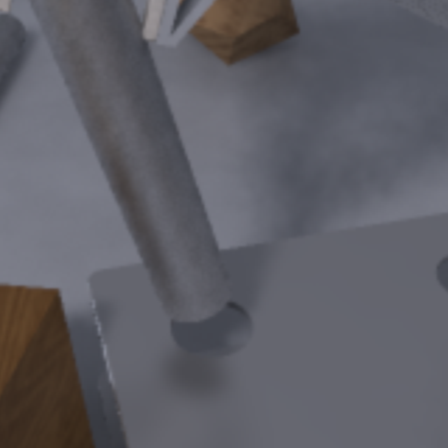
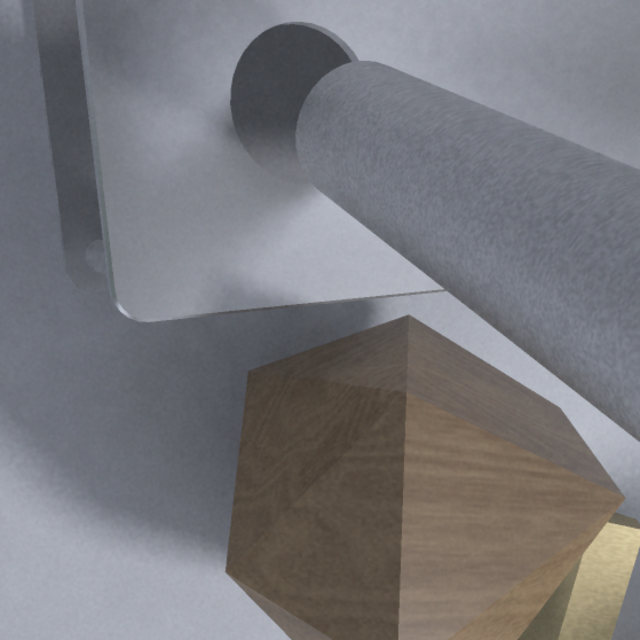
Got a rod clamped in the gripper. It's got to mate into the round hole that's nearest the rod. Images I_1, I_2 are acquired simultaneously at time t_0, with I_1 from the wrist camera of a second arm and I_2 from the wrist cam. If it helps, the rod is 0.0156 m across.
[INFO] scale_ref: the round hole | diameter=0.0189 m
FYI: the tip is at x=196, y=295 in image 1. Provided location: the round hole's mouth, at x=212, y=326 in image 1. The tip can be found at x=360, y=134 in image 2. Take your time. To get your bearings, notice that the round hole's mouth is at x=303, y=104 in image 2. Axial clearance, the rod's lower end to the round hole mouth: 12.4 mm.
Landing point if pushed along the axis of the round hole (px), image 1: x=196, y=335
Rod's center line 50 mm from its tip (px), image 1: x=121, y=103
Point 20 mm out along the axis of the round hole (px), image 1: x=213, y=260
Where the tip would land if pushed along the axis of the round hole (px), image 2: x=317, y=139
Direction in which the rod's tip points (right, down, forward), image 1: [0.22, 0.71, 0.67]

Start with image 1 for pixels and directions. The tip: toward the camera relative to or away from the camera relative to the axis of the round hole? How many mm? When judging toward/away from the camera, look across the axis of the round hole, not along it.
Toward, 3 mm

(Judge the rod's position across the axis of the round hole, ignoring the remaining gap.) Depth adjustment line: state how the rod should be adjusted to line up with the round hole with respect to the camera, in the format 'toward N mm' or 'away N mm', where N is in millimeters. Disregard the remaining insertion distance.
away 3 mm

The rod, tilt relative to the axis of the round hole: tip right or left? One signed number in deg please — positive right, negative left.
15

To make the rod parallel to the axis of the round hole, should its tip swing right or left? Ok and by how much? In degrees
Left, 15 deg
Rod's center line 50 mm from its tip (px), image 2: x=638, y=298
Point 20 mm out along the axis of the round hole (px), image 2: x=375, y=89
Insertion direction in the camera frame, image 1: [-0.04, 0.76, 0.65]

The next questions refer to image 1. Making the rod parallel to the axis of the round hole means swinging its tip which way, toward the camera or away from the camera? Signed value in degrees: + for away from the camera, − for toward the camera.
-2

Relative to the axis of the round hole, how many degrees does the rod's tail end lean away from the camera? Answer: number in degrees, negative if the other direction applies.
-2

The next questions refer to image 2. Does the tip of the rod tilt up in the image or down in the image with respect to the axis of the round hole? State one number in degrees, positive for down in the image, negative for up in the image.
-15

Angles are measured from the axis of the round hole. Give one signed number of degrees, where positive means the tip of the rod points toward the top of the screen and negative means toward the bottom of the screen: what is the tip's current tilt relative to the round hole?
15
